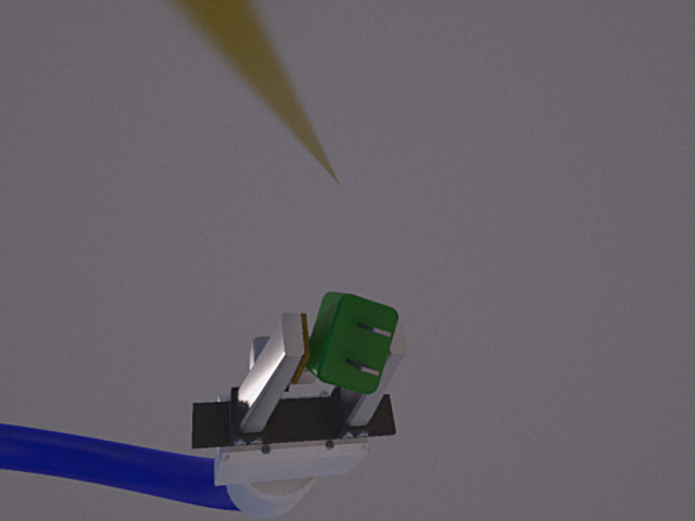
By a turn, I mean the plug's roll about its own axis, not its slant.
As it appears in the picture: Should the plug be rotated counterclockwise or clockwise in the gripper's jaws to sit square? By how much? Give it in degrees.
17 degrees counterclockwise
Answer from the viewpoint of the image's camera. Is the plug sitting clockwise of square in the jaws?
yes
